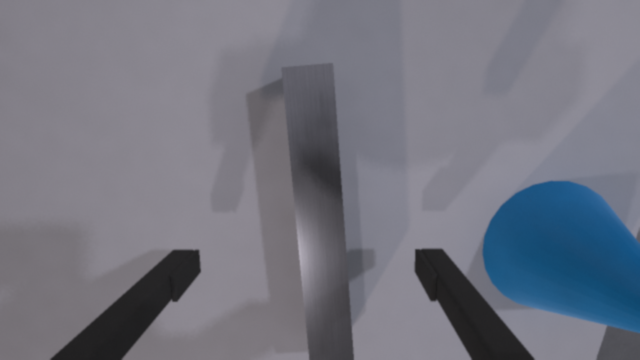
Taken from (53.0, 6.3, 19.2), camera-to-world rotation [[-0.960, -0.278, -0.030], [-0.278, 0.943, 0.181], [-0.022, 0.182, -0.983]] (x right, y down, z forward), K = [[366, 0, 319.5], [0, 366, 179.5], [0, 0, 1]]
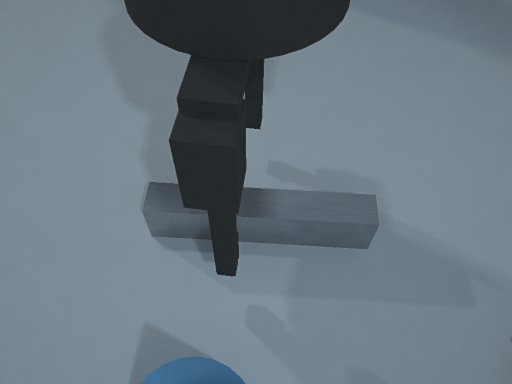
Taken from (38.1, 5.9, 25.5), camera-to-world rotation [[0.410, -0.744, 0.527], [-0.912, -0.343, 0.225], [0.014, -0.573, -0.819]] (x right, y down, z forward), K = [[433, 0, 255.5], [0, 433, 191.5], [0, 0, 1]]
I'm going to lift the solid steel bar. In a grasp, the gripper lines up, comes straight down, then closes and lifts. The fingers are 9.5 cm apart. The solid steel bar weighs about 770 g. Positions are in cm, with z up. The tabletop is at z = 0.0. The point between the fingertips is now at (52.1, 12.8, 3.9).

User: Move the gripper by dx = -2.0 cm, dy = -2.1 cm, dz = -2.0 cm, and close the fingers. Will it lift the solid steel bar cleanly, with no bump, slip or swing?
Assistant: Yes
